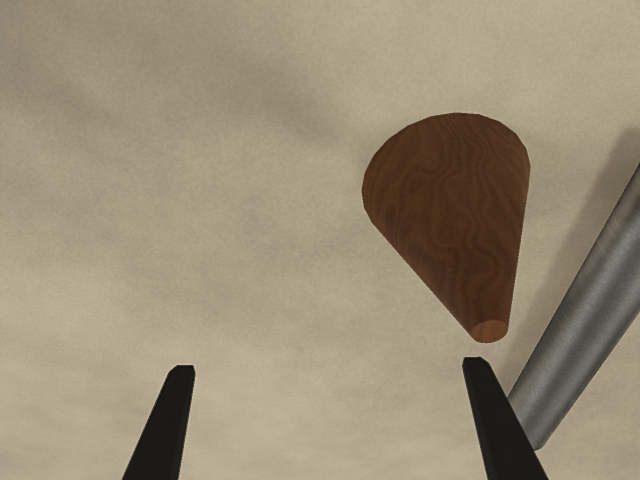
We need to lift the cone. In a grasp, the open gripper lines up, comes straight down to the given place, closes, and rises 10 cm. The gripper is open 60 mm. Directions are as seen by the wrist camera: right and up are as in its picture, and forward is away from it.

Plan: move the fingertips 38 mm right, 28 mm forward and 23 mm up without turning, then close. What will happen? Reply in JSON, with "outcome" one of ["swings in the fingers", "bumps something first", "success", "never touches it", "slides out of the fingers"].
{"outcome": "success"}

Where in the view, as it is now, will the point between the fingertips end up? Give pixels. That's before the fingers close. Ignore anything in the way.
(465, 257)

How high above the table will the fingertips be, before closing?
32 mm
